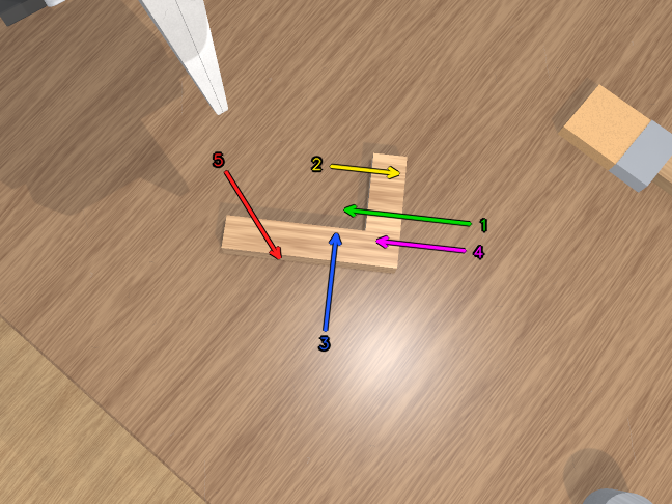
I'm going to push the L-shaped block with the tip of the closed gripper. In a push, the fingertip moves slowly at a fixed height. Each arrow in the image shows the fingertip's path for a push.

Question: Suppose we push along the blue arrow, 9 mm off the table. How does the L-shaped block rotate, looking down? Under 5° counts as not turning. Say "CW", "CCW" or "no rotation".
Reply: no rotation
